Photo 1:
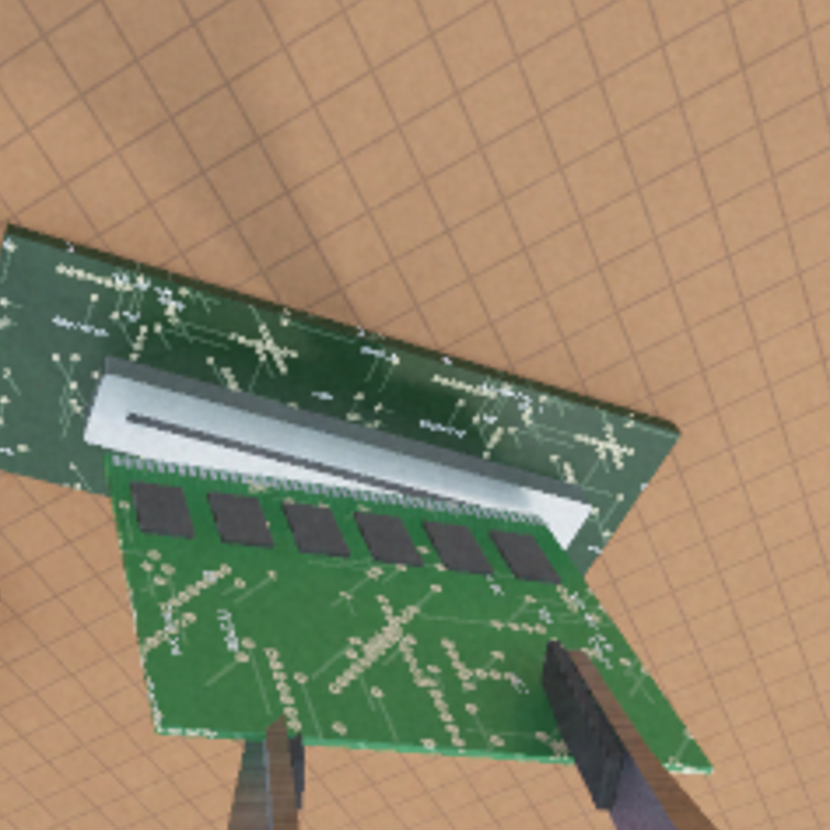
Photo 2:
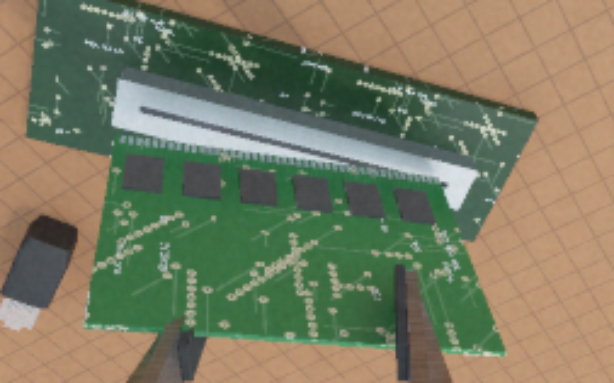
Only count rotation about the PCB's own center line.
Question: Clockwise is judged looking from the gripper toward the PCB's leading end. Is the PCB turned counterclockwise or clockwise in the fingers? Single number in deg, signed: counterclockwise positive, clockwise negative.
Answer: -15
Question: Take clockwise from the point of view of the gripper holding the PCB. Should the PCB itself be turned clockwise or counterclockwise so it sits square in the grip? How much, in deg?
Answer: counterclockwise, 15°
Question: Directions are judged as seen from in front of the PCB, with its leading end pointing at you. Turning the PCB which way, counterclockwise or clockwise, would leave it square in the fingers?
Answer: clockwise
